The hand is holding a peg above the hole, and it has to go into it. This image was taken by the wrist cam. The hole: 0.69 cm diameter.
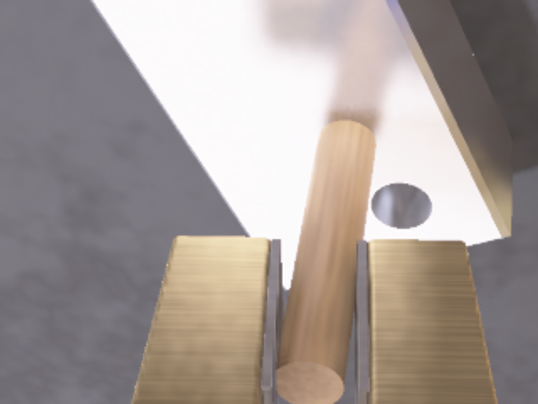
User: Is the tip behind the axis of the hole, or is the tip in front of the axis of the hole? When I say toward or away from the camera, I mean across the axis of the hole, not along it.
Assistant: In front
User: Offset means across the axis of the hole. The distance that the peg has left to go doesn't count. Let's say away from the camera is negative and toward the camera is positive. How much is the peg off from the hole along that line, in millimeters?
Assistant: +7.8 mm
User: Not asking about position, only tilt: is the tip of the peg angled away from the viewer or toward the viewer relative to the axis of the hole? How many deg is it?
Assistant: 0°
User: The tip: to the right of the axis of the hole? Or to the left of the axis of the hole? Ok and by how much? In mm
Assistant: Left, 6.9 mm
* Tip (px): (346, 143)
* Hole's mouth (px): (401, 206)
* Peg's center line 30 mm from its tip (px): (312, 358)
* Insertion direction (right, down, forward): [0.14, -0.72, 0.68]
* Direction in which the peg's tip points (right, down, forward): [0.12, -0.72, 0.68]
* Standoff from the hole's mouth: 0.2 mm
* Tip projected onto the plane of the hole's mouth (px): (346, 142)
